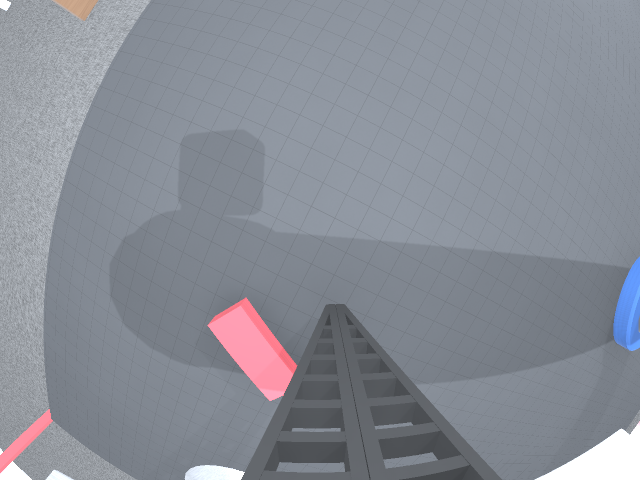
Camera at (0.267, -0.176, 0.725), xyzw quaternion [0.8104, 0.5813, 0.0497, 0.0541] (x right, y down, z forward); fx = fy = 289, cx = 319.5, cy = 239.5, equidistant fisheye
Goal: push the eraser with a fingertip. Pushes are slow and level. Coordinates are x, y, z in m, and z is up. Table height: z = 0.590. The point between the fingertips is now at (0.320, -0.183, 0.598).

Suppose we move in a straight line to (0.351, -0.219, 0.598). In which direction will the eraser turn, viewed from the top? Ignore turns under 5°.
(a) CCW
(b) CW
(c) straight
b
